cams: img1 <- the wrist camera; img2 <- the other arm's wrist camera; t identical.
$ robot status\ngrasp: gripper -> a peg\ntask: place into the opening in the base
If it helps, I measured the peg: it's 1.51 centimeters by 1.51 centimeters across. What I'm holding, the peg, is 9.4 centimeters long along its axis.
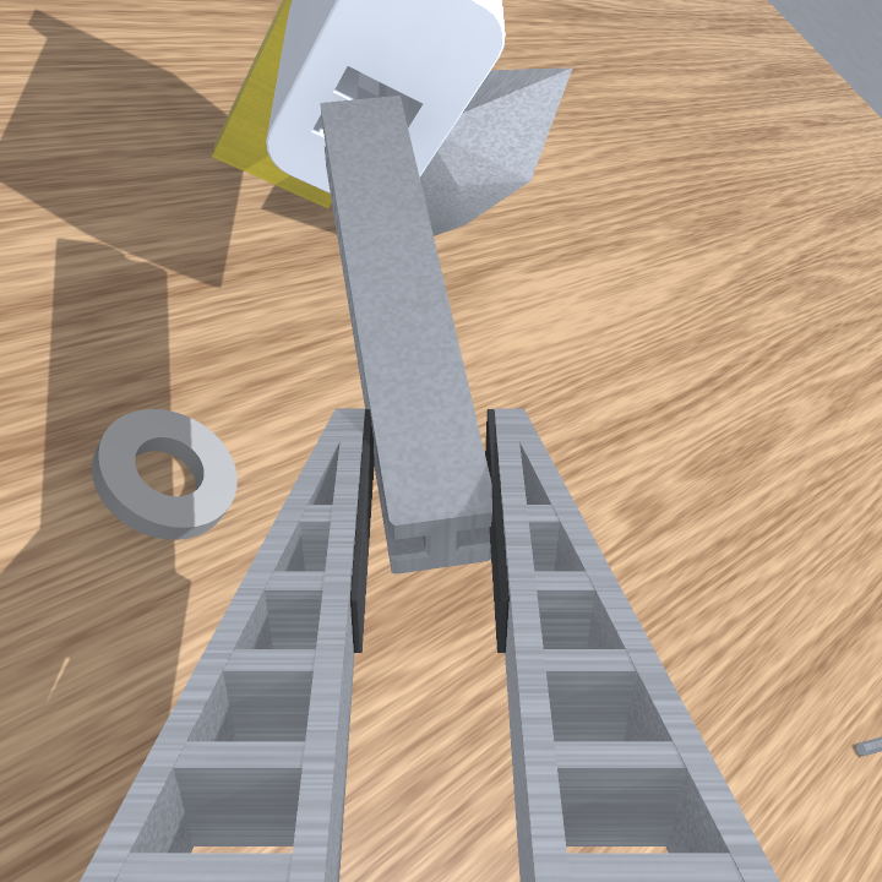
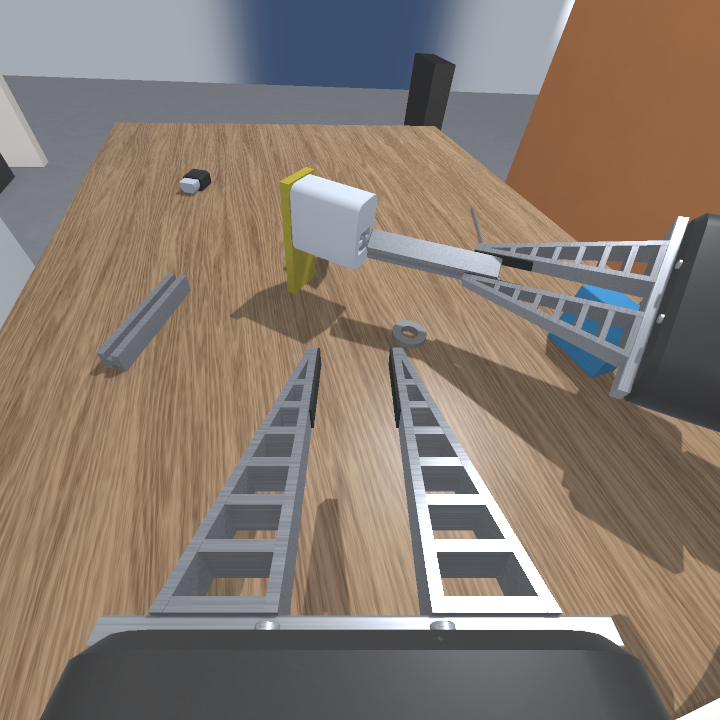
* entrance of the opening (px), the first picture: (366, 118)
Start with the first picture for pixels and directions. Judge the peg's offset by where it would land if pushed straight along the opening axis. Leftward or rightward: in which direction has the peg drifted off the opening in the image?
Leftward
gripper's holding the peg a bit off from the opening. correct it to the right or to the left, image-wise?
to the right
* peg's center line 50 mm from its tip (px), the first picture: (399, 320)
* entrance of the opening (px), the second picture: (364, 240)
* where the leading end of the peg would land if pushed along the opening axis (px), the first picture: (362, 116)
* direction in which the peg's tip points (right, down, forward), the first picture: [-0.16, -0.80, 0.57]
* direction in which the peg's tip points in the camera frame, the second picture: [-0.95, -0.27, 0.13]
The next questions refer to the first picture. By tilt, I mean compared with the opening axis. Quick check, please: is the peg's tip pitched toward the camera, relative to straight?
Yes
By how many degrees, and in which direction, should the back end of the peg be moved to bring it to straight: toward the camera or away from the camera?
4°, toward the camera
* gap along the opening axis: 4.8 mm
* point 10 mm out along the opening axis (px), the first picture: (364, 147)
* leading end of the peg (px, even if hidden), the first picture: (361, 130)
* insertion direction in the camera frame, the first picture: [0.00, -0.76, 0.65]
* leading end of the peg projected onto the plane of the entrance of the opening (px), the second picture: (363, 241)
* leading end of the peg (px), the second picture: (369, 243)
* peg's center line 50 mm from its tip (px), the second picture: (436, 258)
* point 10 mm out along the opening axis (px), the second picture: (376, 245)
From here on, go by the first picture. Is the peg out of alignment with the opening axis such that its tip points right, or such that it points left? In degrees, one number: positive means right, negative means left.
-10
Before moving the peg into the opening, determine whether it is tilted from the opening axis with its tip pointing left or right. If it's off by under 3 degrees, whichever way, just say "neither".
left
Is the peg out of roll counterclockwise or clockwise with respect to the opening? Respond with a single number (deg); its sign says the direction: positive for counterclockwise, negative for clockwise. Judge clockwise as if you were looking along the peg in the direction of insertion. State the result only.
29
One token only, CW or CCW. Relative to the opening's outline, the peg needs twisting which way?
CW
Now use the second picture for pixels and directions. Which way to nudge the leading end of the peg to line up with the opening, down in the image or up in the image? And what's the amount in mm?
up, 0.5 mm
